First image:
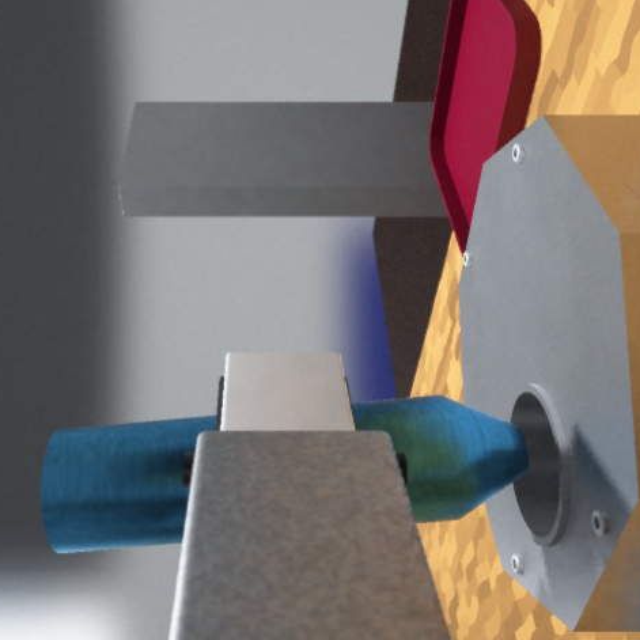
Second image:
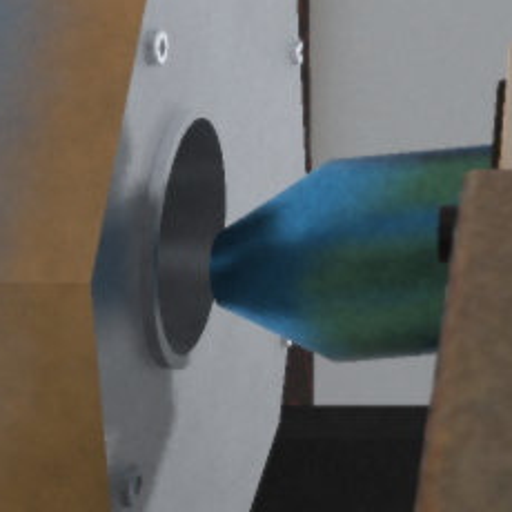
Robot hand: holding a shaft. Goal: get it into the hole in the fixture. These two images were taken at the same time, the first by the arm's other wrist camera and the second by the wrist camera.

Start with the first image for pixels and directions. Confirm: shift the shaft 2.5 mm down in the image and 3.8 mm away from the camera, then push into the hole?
No. Tilt the shaft's rear end 4.8° up in the image and 4.4° towards the camera, pivoting on its leading end. Then make that move, and push it straight in.
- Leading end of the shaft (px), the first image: (521, 449)
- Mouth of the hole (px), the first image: (531, 462)
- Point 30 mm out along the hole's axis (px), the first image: (378, 462)
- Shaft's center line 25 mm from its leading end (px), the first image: (390, 460)
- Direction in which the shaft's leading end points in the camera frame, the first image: [0.99, -0.10, -0.05]
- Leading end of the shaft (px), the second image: (222, 268)
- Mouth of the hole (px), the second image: (194, 233)
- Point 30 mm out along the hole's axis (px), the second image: (444, 233)
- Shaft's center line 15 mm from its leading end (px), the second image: (344, 257)
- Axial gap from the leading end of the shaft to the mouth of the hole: 3.1 mm
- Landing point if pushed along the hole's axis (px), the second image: (196, 268)
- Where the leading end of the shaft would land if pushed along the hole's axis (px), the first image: (537, 449)

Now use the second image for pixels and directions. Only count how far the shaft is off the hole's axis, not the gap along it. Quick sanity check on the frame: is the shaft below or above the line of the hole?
Below

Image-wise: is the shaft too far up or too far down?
Too far down
